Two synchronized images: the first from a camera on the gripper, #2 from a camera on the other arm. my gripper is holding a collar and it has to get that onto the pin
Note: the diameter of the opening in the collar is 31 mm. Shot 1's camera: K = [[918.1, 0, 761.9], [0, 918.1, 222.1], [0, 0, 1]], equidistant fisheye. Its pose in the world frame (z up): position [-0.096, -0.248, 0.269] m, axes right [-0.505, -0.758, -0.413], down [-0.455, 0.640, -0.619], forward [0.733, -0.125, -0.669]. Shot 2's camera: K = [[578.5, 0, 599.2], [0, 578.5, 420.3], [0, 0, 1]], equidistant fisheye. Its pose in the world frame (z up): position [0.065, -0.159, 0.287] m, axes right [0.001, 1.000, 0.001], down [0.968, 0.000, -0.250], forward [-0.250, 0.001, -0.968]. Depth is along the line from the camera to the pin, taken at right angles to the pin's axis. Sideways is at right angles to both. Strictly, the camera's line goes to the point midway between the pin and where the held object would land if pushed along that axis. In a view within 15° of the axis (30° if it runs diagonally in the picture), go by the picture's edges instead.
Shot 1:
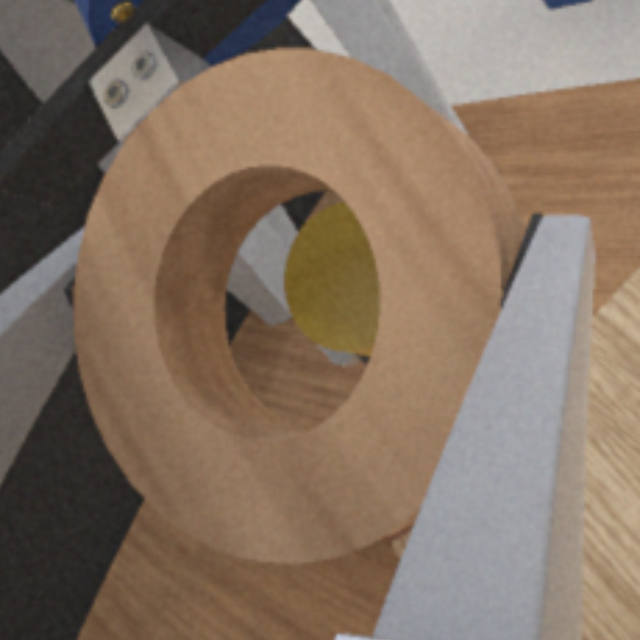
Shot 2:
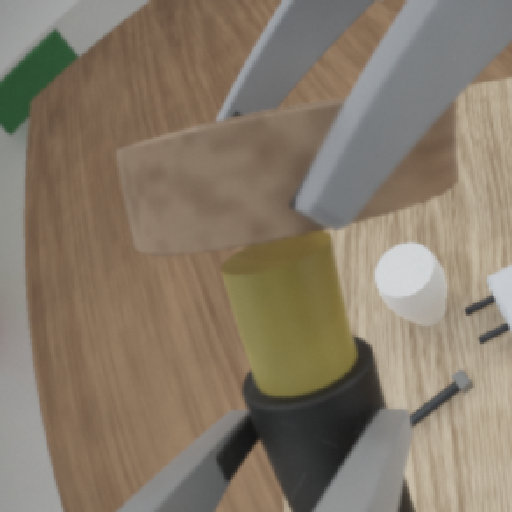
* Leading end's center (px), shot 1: (322, 309)
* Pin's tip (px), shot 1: (348, 275)
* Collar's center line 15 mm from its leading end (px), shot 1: (264, 302)
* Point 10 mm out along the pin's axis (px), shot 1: (315, 264)
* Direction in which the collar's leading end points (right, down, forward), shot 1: [0.00, 0.14, 0.99]
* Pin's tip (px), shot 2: (275, 250)
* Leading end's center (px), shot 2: (294, 199)
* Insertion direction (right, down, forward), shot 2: [0.00, 0.80, 0.59]
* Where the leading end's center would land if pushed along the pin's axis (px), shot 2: (302, 240)
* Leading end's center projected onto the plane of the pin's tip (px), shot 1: (347, 315)
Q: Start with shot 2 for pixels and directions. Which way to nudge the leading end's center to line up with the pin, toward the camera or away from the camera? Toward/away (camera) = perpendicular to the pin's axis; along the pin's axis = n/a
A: Toward
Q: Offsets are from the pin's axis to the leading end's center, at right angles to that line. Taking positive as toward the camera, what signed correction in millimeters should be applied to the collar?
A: +2 mm
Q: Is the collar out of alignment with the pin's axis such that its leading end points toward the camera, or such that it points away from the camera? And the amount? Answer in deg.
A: Toward, 1 deg
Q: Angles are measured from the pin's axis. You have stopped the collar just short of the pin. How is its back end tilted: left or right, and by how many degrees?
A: Right, 3°
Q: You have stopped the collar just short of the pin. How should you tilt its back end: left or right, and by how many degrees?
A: Left, 3°
